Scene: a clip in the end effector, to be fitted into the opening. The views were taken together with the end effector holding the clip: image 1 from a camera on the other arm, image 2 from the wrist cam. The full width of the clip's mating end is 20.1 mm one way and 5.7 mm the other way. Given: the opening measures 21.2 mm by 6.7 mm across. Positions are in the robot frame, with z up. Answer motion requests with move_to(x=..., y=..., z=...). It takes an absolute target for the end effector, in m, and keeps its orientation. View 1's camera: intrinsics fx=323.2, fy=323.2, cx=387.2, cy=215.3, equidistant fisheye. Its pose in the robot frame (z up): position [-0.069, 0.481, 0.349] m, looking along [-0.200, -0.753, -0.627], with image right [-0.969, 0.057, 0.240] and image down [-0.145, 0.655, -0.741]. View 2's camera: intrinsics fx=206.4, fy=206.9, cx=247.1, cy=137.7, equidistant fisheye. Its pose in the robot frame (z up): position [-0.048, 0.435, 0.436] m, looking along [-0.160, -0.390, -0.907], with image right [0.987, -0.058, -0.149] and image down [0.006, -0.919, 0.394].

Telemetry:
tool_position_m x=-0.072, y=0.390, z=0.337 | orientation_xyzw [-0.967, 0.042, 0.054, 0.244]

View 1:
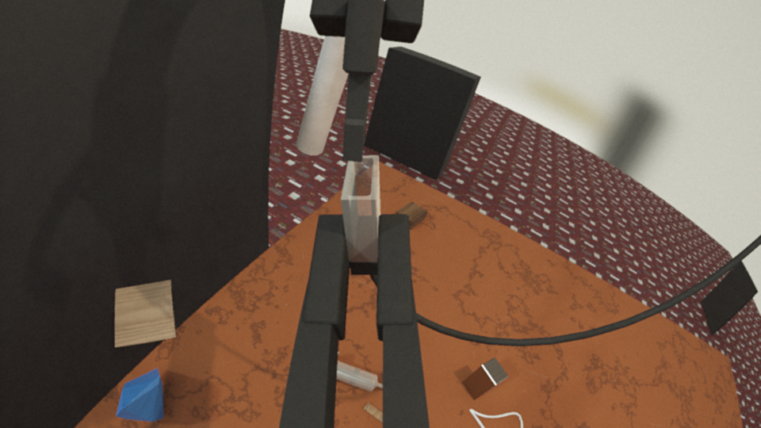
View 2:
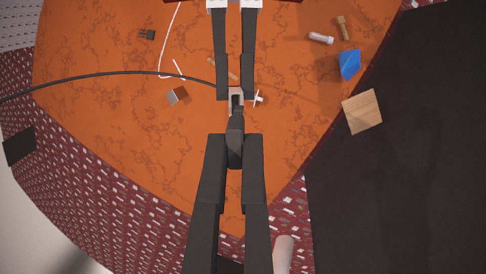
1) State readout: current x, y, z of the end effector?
x=-0.072, y=0.390, z=0.337
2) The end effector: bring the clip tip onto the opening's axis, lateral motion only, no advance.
move_to(x=-0.074, y=0.394, z=0.337)
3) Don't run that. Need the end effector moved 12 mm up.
move_to(x=-0.072, y=0.390, z=0.349)
